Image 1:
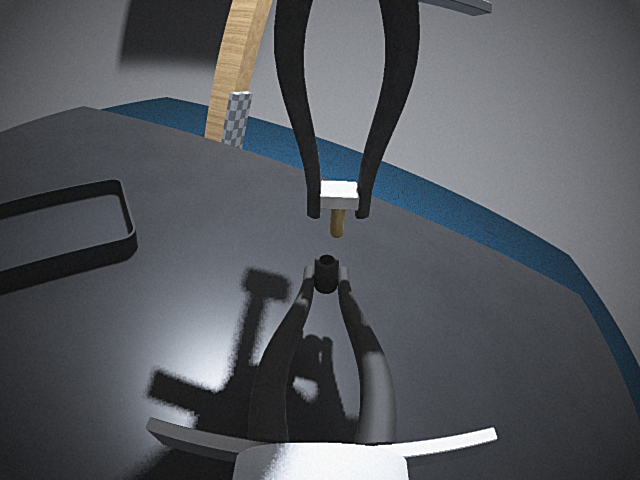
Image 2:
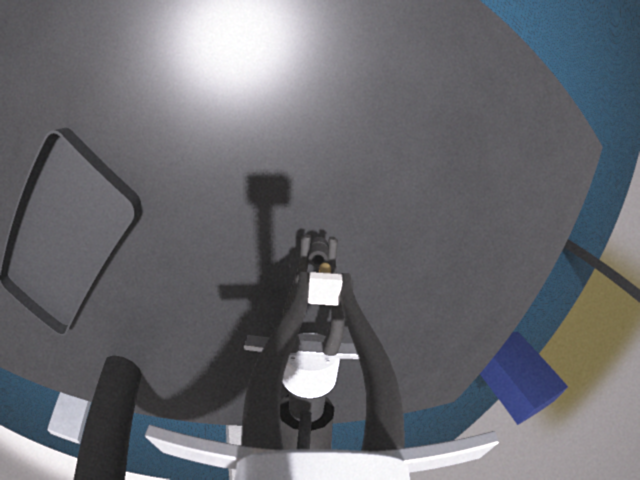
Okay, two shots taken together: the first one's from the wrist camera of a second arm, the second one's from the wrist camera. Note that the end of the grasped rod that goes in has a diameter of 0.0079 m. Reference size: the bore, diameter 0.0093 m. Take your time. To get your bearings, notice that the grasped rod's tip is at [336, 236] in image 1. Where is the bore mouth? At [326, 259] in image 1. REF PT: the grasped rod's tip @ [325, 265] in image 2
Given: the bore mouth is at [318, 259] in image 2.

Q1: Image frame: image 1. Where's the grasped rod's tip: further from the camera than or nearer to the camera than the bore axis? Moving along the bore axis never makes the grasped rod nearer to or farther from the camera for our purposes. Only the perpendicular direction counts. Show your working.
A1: Image 1: tip at [336, 236], bore at [326, 259]
Image 2: tip at [325, 265], bore at [318, 259]
Let g be the gap along the axis, d the offset away from image 1's camera, and s the offset to the right in image 1
s ≈ 4.9 mm
In image 1 it looks 13.5 mm out along the axis: 0.76 g + 0.65 d - 0.01 s = 13.5
In image 2 it looks 3.8 mm out along the axis: 0.56 g - 0.83 d + 0.04 s = 3.8
Solving: g = 13.7 mm, d = 4.9 mm
So: Further

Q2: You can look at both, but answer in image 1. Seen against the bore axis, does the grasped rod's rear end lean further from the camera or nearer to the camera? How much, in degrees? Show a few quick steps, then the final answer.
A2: If it were straight, the grasped rod would be seen about 54° from end-on
It's seen about 56° from end-on
Its rear end leans 56 - 54 = 2° further from the camera, so its tip points nearer to the camera
So: Further, 2 deg
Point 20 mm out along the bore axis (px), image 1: [328, 232]
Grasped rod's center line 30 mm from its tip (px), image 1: [339, 190]
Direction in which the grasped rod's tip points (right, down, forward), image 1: [-0.02, 0.82, 0.58]
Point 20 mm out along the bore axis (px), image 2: [317, 275]
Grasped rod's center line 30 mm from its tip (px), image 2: [324, 291]
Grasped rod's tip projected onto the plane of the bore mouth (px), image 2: [325, 255]
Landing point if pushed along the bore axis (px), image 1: [335, 254]

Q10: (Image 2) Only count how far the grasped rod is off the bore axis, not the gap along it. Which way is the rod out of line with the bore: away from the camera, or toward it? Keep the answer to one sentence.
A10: It is out of line toward the camera.
